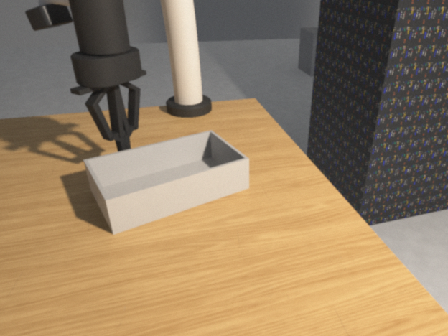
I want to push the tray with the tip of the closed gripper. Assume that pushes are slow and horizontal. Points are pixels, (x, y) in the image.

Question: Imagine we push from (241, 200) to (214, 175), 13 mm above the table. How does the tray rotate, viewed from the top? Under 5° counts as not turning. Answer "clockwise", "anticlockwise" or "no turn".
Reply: anticlockwise
